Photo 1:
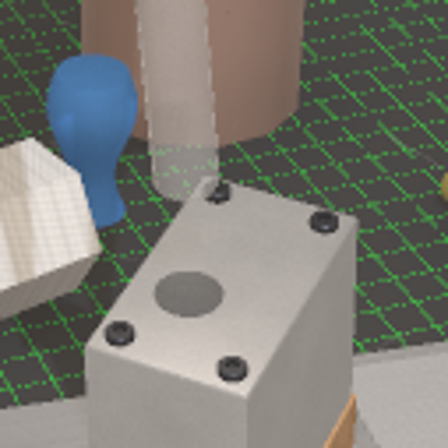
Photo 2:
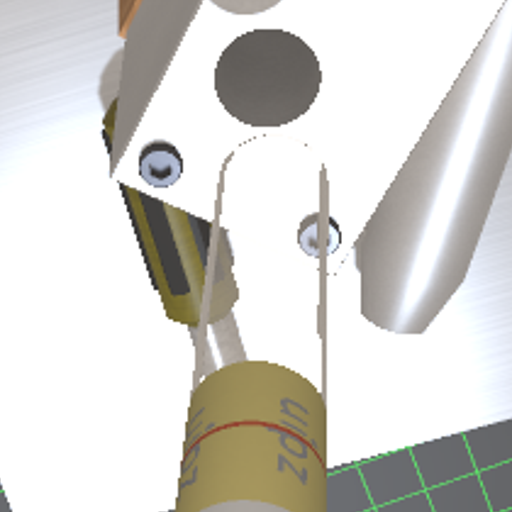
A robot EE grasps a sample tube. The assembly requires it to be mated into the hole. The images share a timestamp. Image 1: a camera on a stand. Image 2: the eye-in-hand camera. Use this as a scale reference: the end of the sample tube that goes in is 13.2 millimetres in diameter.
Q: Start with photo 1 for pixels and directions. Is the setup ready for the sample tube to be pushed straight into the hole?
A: Not yet. Swing the sample tube's rear end 3° right, pivoting on its tip. Then slide it straight in.
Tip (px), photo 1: [186, 183]
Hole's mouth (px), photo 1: [188, 293]
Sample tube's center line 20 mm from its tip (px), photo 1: [179, 103]
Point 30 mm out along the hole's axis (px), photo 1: [186, 181]
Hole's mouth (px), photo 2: [267, 78]
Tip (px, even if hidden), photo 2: [273, 180]
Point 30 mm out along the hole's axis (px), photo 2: [273, 180]
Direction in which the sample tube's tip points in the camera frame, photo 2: [0.08, -0.54, 0.84]
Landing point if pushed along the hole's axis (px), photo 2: [267, 80]
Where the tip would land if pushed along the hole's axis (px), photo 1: [188, 294]
